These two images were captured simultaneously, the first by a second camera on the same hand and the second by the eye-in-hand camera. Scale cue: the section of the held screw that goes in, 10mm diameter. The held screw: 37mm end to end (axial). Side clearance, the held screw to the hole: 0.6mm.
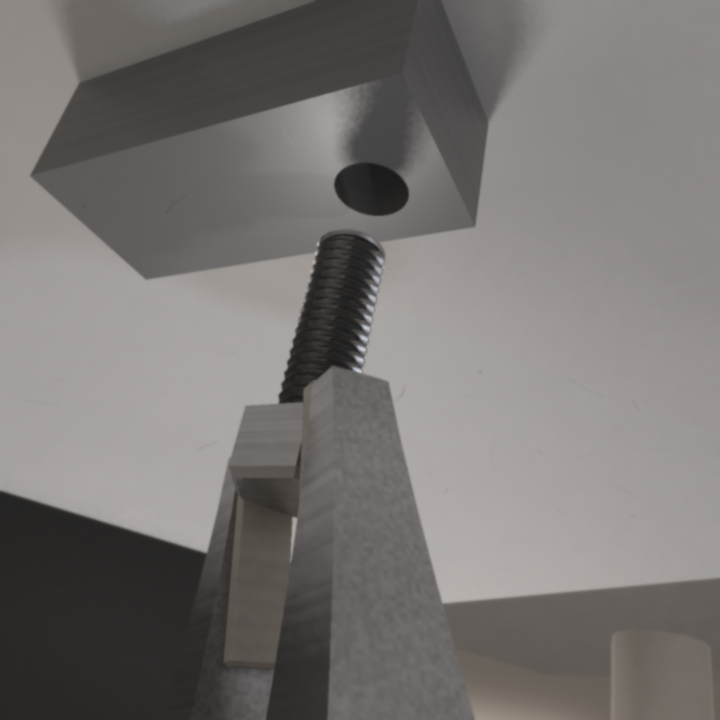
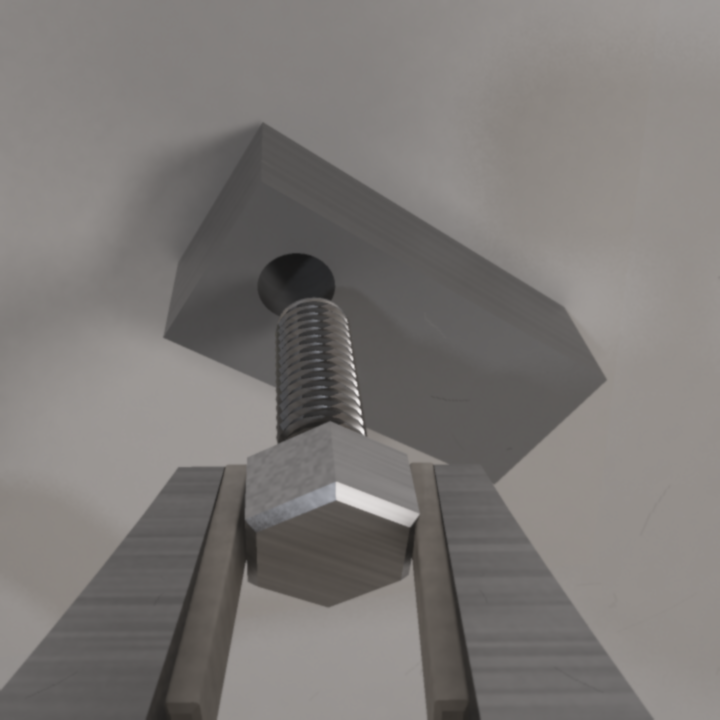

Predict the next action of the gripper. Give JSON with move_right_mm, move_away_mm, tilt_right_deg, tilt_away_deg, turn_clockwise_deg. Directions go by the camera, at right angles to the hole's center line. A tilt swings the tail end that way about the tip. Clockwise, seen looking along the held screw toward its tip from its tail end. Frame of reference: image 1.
{"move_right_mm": 0.8, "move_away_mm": -1.7, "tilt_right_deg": 0, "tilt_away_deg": 0, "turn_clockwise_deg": 0}
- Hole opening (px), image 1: (371, 190)
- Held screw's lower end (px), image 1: (352, 250)
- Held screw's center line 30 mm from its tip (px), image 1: (307, 445)
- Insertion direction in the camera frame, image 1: [0.18, -0.86, 0.47]
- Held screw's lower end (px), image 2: (312, 327)
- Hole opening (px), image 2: (296, 287)
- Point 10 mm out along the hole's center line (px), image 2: (298, 327)
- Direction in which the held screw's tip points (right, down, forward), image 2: [-0.10, -0.61, 0.79]
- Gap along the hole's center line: 10.0 mm
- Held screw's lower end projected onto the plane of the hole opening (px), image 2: (309, 287)
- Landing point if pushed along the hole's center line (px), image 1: (364, 196)
